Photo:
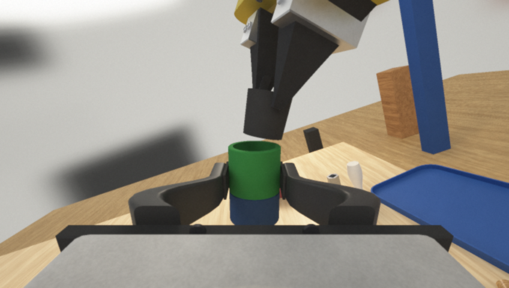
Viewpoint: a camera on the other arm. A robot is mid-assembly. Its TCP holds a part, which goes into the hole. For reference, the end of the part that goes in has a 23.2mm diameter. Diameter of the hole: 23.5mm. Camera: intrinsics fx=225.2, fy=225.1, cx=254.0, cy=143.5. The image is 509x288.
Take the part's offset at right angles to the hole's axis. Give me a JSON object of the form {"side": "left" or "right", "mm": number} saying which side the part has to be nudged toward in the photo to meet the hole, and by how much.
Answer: {"side": "left", "mm": 4.3}
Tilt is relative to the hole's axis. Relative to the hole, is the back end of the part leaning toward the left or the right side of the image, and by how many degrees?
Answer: Toward the right side, 10 degrees
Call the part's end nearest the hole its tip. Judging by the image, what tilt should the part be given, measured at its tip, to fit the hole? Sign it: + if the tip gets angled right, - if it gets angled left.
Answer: 10°
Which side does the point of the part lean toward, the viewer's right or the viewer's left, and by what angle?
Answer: The viewer's left, 10°
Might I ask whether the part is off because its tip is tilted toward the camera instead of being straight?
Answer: Yes
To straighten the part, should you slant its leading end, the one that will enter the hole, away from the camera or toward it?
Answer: away
